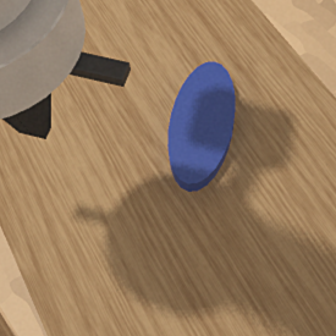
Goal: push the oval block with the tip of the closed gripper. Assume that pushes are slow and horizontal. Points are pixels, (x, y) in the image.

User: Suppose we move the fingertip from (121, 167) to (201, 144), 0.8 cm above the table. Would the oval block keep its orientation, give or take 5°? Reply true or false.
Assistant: false
